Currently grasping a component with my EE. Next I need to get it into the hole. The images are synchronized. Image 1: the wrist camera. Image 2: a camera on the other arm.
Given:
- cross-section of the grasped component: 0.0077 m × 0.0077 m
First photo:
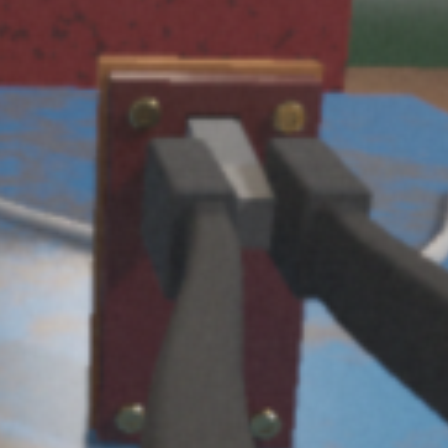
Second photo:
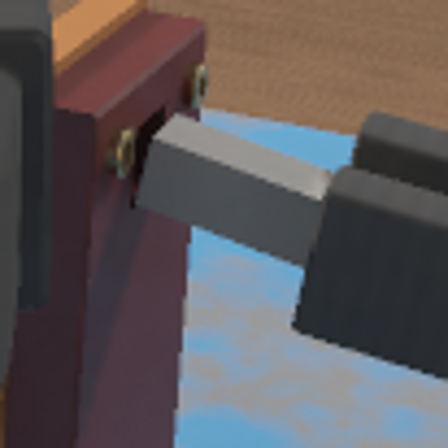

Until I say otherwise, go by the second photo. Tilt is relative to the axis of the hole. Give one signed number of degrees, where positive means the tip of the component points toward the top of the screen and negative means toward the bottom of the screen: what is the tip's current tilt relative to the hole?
9
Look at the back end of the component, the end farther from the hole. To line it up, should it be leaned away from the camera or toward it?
Toward it
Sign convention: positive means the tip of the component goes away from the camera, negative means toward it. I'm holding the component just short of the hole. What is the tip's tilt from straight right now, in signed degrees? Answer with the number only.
-5
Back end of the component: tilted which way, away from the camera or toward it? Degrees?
Away from the camera, 5°
